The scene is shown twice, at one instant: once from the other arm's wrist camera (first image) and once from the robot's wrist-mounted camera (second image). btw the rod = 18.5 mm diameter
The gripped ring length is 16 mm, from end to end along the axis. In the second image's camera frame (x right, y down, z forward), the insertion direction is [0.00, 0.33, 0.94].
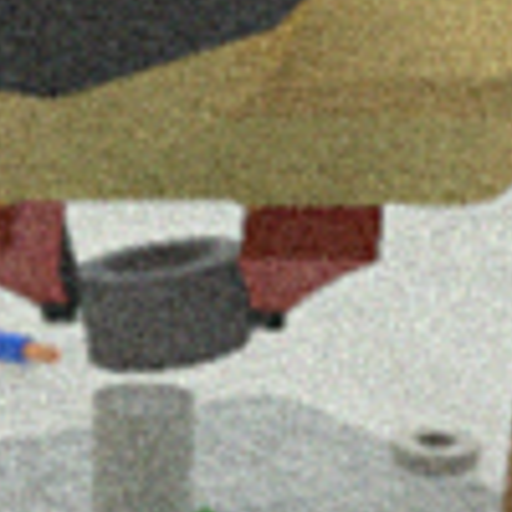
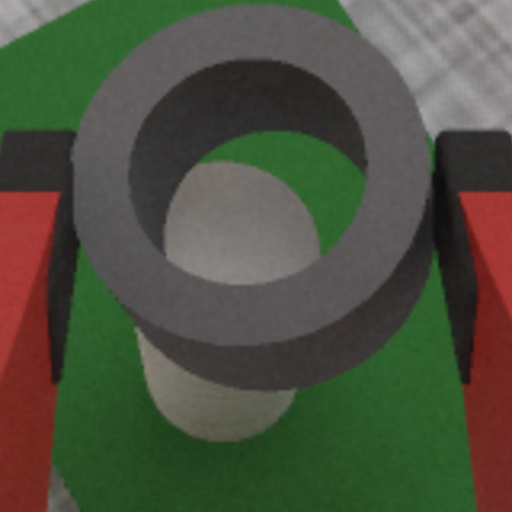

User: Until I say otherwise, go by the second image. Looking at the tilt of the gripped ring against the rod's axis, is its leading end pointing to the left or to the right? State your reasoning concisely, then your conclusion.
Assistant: Leading end at (271, 231)
10 mm back along its center line: (256, 194)
If it were straight, that would be at (274, 194)
The difference has a component of 17.6 px to the left
At about 12.05 px/mm, that's 17.6 / 12.05 = 1.5 mm
Its top leans asin(1.5 / 10) = 9° that way, so its leading end points to the right
=> Right
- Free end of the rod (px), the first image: (144, 397)
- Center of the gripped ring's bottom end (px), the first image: (169, 348)
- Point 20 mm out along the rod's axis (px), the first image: (146, 286)
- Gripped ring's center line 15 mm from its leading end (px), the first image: (159, 264)
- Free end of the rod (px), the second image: (221, 253)
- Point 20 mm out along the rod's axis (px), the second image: (221, 181)
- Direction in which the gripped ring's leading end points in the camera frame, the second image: [0.15, 0.33, 0.93]
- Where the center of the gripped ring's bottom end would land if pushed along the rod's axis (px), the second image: (268, 263)
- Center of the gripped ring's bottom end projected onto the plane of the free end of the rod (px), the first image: (168, 399)

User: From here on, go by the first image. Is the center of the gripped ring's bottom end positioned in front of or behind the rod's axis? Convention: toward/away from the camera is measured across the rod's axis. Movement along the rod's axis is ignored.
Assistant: In front

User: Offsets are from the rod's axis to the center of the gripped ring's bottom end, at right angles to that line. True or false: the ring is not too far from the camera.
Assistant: True
